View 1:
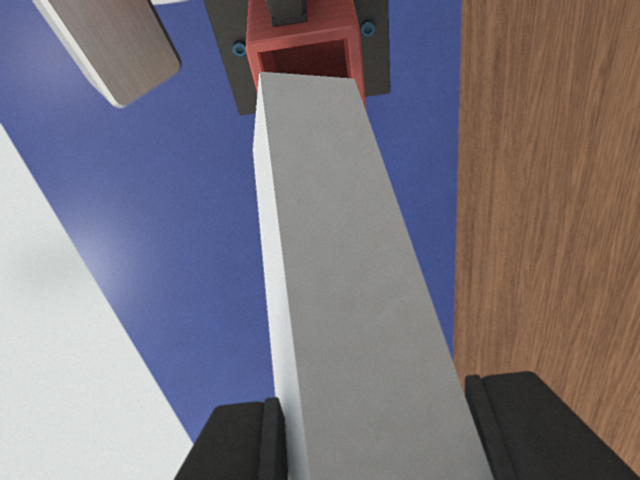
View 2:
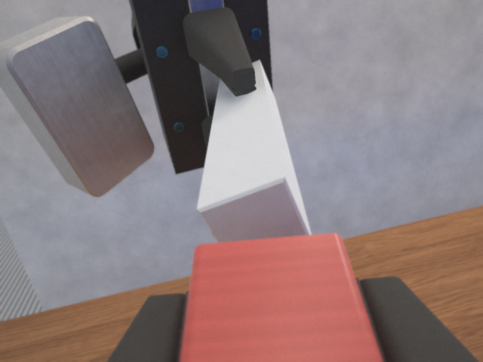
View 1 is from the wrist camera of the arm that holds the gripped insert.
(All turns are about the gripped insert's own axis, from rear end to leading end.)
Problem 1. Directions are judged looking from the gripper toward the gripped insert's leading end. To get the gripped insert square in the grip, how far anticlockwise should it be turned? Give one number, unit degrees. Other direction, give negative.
17
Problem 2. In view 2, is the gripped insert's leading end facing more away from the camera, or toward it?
toward
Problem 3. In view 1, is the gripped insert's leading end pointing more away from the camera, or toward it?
away
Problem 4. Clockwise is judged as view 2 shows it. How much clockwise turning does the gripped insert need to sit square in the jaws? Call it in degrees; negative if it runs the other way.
17
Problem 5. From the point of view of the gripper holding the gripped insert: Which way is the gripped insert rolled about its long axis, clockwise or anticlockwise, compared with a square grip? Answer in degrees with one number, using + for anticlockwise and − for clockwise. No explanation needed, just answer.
-17
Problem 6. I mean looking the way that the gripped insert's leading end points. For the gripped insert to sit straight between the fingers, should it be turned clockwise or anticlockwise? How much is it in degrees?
17° anticlockwise
